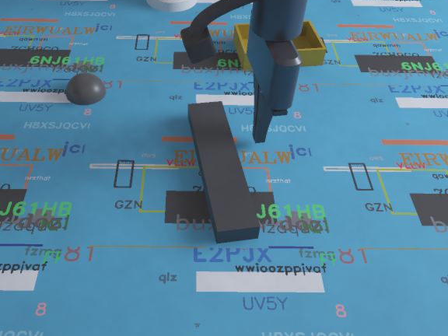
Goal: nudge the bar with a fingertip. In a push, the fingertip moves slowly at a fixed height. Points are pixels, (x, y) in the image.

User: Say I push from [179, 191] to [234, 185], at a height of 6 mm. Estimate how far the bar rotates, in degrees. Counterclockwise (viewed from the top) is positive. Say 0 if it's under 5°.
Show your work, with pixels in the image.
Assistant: In the image, it goes mostly right.
The center of mass is at [219, 164].
The push's line passes below the center of mass.
Pushing right, below the center of mass, turns it counterclockwise.
Answer: 21
